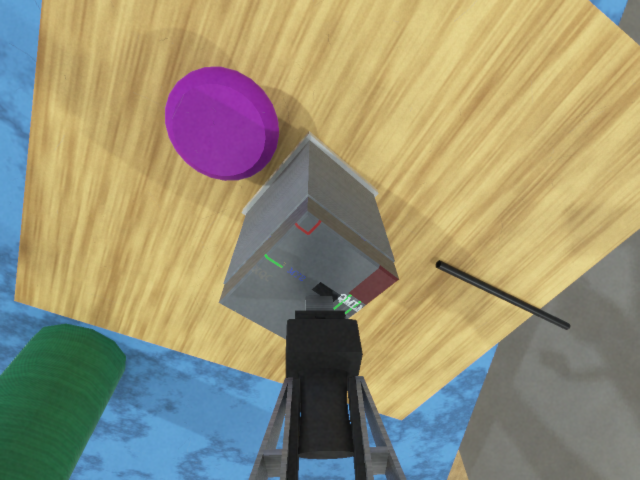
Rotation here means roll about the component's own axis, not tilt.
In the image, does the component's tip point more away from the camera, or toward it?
away
